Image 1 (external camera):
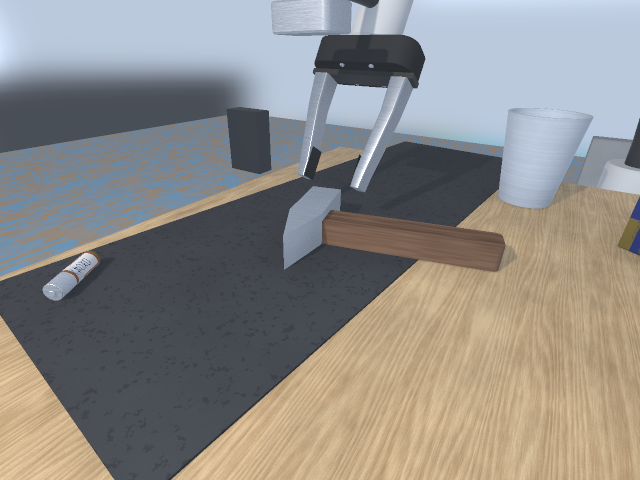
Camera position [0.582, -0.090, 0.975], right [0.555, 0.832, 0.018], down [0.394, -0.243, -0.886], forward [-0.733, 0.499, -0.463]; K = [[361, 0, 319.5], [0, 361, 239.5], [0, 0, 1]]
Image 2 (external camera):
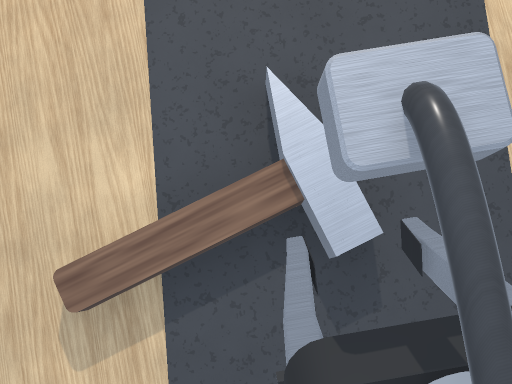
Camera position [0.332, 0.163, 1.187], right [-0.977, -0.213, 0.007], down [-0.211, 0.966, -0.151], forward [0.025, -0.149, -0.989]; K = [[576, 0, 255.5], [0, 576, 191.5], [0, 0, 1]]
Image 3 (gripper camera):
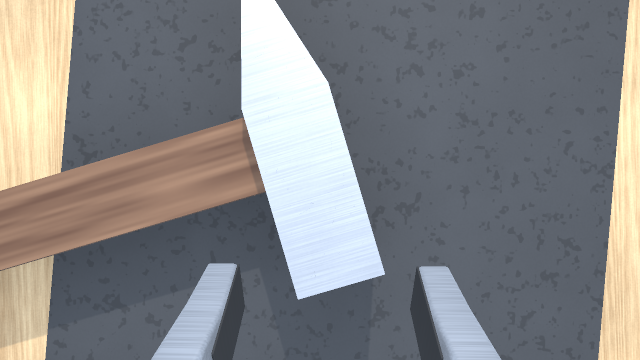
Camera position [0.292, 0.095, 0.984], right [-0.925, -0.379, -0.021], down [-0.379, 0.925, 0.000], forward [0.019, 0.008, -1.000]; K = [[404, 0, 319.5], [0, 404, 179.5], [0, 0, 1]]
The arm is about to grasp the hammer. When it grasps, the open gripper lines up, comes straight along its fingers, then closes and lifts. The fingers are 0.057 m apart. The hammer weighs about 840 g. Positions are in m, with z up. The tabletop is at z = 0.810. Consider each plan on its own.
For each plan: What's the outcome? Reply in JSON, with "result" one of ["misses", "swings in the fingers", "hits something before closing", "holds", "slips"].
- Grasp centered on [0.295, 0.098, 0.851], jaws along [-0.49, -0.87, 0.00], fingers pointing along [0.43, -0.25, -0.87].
{"result": "misses"}
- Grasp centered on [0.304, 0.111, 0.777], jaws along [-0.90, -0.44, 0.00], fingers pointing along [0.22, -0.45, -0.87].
{"result": "hits something before closing"}
